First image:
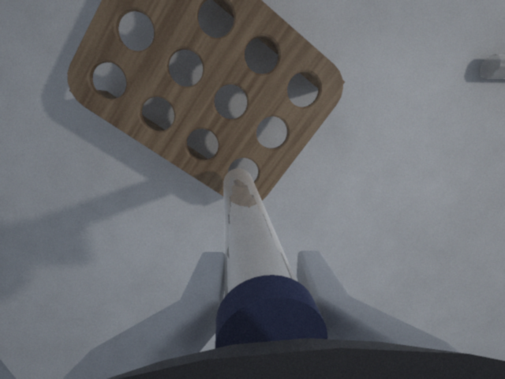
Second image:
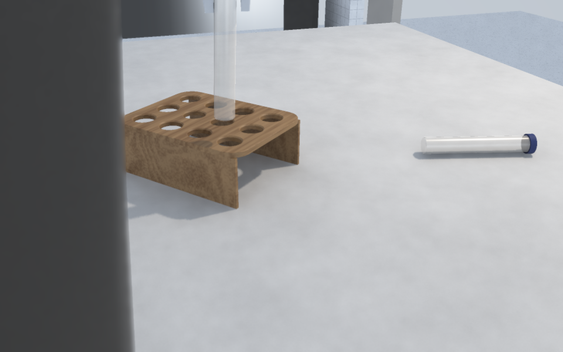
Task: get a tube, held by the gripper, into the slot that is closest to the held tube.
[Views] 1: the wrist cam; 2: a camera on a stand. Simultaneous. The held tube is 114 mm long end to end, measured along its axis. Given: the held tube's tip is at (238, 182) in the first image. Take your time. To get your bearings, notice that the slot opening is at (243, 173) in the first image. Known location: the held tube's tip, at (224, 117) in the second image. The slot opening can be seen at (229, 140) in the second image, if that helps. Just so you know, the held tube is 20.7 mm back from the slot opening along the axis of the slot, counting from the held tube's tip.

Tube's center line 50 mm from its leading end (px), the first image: (244, 213)
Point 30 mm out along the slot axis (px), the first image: (244, 186)
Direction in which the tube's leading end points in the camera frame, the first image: [-0.11, -0.28, 0.95]
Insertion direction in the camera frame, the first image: [-0.06, -0.30, 0.95]
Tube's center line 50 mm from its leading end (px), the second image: (224, 57)
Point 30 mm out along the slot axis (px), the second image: (228, 106)
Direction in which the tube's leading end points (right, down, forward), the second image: [-0.05, 0.90, 0.43]
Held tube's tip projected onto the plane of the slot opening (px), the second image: (225, 141)
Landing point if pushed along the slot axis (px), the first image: (237, 173)
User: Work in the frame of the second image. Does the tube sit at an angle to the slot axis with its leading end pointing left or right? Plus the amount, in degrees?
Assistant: Left, 2°
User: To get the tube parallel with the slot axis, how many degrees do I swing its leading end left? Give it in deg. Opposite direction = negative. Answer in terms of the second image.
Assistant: -2
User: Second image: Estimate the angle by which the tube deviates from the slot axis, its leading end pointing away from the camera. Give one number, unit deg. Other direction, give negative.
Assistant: -1
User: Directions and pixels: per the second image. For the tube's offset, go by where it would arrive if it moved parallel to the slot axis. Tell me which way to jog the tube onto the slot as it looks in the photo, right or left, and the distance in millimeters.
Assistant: Right, 3.7 millimeters
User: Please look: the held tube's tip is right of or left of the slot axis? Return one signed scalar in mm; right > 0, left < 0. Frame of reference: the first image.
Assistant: -3.7
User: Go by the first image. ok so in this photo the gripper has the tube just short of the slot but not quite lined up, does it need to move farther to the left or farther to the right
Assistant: farther to the right
